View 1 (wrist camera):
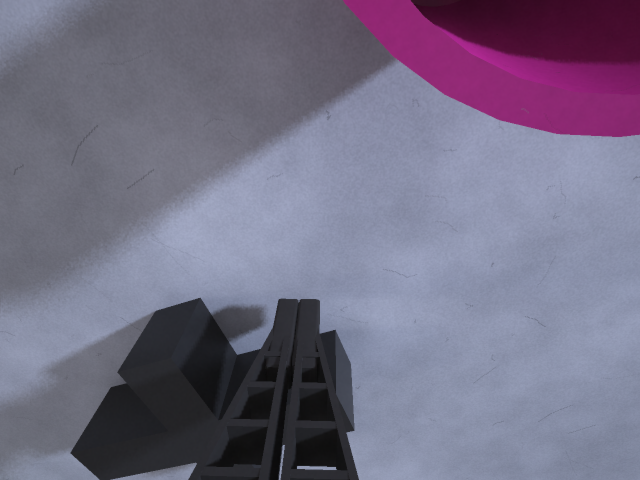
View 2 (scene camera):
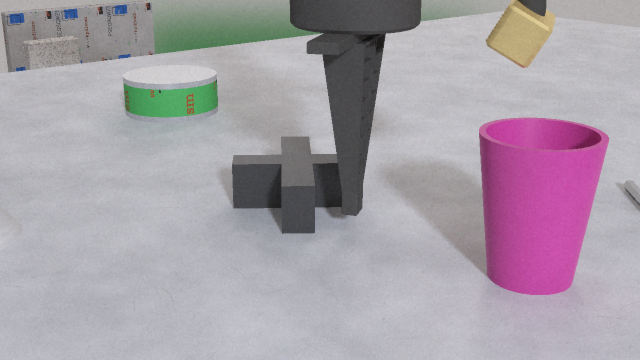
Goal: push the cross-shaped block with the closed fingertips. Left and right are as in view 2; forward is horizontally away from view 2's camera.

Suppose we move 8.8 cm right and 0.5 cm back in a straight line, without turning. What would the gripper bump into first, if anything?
Nothing
